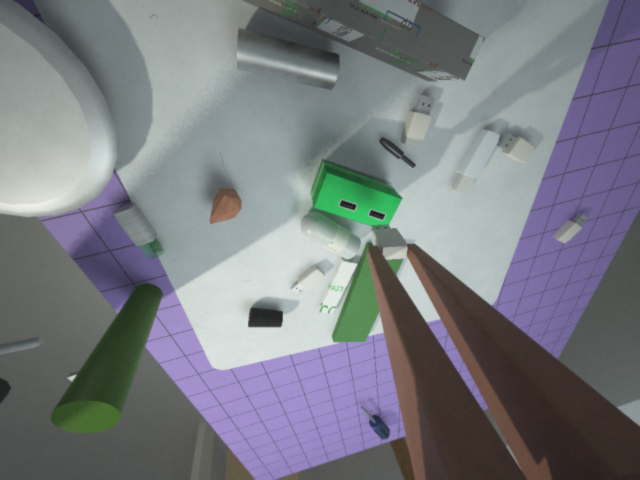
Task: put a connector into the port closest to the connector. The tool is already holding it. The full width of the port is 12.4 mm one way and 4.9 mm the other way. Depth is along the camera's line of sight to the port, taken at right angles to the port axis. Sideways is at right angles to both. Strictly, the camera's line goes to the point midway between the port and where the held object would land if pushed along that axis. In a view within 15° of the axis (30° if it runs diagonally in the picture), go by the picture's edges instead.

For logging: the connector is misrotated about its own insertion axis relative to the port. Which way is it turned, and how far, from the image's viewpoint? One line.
counterclockwise 23 degrees
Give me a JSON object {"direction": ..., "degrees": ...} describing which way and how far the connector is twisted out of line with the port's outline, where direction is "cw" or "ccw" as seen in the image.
{"direction": "ccw", "degrees": 23}
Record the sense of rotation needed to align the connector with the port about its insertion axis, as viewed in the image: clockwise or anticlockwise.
clockwise
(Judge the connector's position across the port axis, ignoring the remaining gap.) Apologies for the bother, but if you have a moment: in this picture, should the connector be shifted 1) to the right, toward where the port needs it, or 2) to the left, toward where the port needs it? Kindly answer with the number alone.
1
